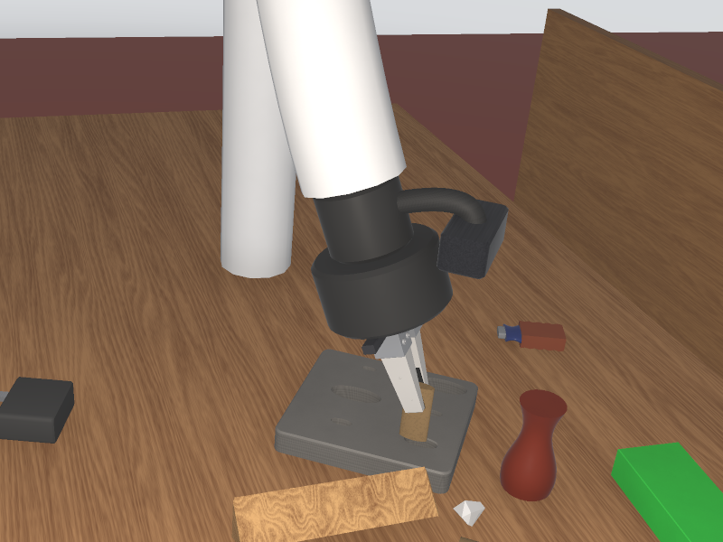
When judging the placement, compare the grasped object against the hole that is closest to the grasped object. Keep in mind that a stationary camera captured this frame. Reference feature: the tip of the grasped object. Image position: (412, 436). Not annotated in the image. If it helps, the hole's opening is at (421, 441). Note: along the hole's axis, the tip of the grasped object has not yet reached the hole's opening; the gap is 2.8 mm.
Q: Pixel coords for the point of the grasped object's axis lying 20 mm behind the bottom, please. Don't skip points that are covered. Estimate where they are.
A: (416, 412)
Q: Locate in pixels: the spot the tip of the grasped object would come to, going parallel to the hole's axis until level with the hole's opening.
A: (412, 440)
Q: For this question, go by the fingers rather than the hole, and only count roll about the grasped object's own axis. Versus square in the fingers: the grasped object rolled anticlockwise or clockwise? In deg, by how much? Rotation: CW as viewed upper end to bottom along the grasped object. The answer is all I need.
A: 0 deg
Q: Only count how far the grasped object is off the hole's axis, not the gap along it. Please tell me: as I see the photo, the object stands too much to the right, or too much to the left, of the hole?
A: Too much to the left
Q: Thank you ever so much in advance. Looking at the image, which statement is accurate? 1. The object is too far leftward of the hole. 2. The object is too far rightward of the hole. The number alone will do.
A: 1
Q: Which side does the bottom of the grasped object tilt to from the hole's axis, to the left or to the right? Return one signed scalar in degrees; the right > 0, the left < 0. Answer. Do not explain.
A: 0
